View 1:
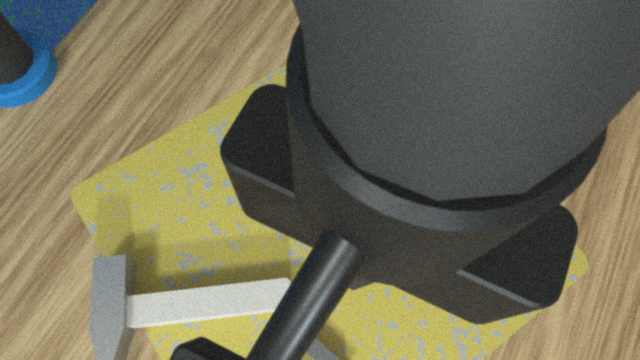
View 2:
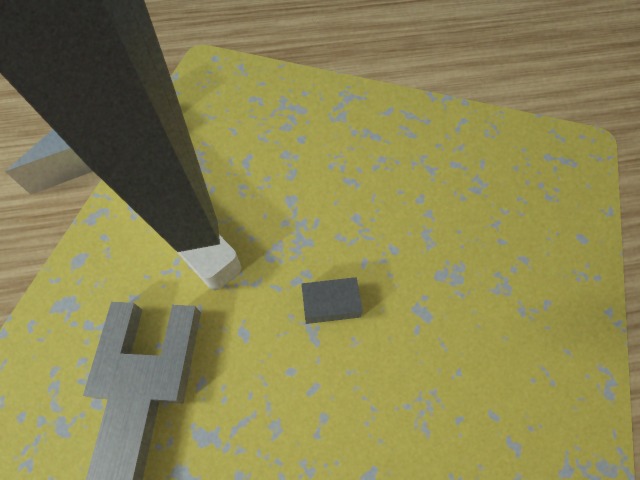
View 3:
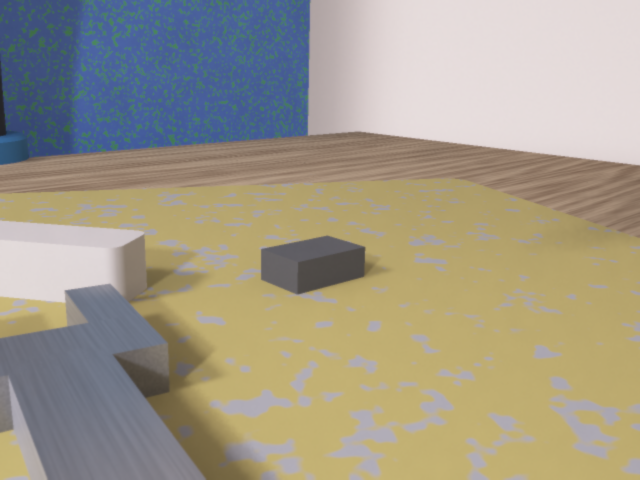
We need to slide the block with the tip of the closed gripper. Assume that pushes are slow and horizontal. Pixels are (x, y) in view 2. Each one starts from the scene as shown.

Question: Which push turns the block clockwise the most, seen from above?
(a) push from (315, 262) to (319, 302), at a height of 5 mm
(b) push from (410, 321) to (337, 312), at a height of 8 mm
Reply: (b)

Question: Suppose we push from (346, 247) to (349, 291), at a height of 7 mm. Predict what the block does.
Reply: It slides, and turns clockwise by about 25° (seen from above).

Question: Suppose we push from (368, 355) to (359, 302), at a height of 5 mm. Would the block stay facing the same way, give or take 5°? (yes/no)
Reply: no

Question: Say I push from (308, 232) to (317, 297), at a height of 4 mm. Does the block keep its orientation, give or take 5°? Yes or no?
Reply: No

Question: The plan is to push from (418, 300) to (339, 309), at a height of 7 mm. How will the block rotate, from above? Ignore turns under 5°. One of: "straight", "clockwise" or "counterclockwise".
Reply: clockwise

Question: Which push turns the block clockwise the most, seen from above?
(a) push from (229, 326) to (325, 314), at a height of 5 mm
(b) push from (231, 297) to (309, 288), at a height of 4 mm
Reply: (b)
